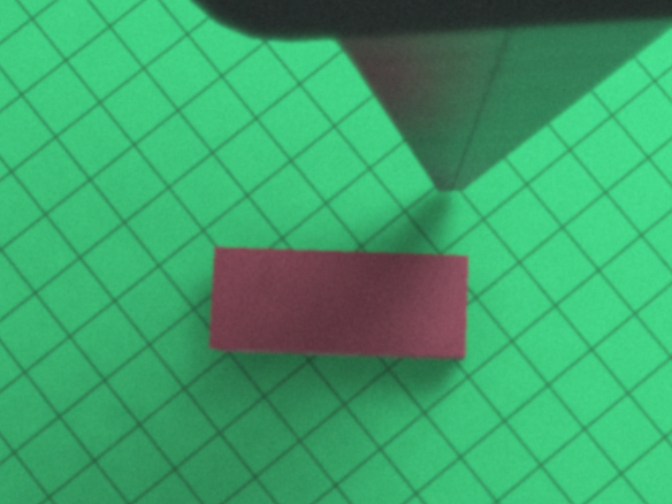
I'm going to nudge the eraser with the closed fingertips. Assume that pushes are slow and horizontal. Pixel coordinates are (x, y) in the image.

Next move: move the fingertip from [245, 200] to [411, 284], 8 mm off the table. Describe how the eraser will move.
It slides, and turns clockwise by about 10° (seen from above).
